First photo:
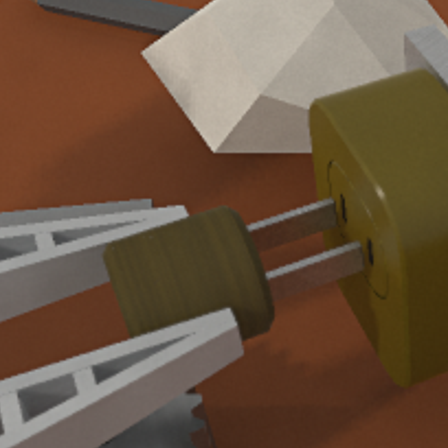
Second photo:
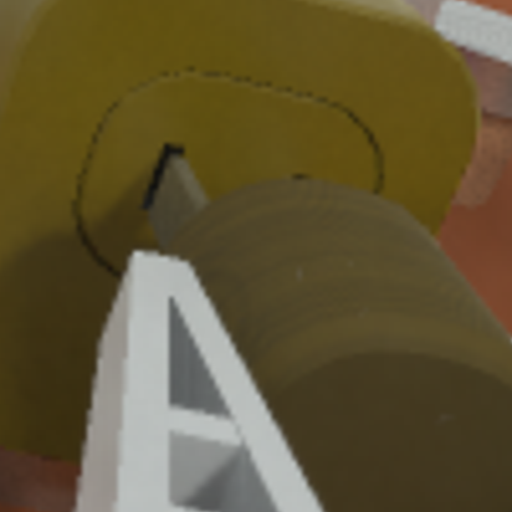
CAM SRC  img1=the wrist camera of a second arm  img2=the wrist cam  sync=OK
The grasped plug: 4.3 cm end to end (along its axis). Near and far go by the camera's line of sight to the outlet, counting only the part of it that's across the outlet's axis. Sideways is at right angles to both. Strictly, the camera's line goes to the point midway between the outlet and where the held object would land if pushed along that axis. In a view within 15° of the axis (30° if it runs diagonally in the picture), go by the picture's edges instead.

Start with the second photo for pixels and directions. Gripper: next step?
It's lined up and straight, so push it straight in.
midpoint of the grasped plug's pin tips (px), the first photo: [348, 232]
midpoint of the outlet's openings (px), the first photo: [356, 229]
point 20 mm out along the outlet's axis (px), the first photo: [254, 265]
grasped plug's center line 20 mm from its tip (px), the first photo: [246, 268]
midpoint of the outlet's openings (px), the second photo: [228, 193]
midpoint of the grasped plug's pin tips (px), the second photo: [231, 202]
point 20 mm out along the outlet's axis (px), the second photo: [286, 299]
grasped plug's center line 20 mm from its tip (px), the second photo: [291, 310]
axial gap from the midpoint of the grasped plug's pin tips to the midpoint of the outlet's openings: 1.6 mm
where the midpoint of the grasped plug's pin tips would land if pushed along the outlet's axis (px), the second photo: [227, 194]
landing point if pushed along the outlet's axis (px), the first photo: [356, 229]

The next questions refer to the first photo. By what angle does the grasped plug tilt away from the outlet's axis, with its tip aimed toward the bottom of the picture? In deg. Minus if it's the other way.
0
